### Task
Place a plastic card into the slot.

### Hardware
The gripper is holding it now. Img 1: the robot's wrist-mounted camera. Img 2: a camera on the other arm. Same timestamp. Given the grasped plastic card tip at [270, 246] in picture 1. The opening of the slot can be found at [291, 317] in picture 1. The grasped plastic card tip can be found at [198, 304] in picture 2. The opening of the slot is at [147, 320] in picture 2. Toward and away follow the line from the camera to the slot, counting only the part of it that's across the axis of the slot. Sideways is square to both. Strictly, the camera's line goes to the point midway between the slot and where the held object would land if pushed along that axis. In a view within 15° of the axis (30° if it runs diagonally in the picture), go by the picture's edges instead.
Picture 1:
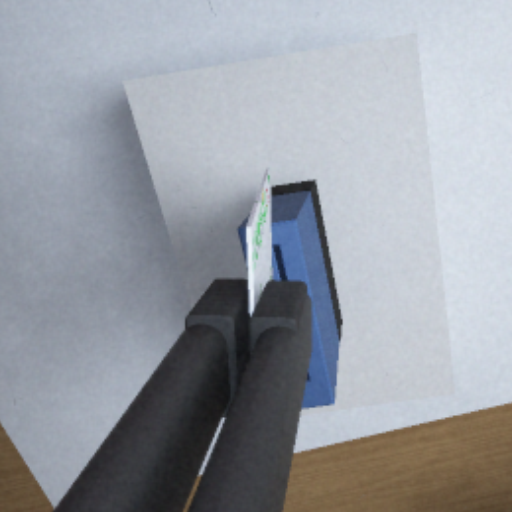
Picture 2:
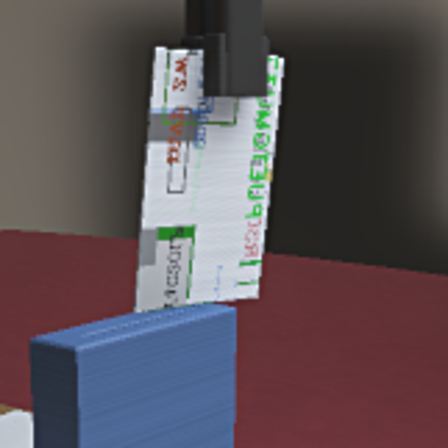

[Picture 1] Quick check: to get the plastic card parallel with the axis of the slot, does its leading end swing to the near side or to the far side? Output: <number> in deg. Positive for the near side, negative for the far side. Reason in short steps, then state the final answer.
Leading end at [270, 246]
30 mm back along its center line: [266, 273]
If it were straight, that would be at [254, 275]
The difference has a component of 5.9 px to the near side
At about 3.17 px/mm, that's 5.9 / 3.17 = 1.9 mm
Its tail end leans asin(1.9 / 30) = 4° that way, so its leading end points to the far side
=> 4

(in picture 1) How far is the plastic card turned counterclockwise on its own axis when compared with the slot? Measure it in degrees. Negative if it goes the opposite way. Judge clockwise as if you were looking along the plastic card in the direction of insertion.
-11

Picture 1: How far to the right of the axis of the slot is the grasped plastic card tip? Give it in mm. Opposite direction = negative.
-16.2

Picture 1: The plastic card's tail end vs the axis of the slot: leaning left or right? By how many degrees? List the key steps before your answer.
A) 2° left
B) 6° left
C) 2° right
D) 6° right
Leading end at [270, 246]
30 mm back along its center line: [266, 273]
If it were straight, that would be at [254, 275]
The difference has a component of 10.8 px right
At about 3.48 px/mm, that's 10.8 / 3.48 = 3.1 mm
Its tail end leans asin(3.1 / 30) = 6° that way, so its leading end points left
=> D

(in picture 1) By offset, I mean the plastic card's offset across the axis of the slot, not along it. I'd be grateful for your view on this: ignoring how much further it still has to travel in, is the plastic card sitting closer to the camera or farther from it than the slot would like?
closer

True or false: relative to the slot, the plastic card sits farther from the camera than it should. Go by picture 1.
False
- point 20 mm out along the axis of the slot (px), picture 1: [284, 341]
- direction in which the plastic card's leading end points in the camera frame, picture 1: [-0.15, -0.35, 0.93]
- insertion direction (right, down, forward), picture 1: [-0.03, -0.37, 0.93]
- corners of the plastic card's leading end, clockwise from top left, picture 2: [136, 312], [252, 296], [254, 297], [138, 312]
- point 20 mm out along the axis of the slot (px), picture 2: [146, 259]
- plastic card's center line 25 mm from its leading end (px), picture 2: [205, 233]
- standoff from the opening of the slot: 0.7 mm
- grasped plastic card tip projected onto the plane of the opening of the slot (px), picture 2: [198, 306]
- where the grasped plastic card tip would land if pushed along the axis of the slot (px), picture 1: [270, 246]
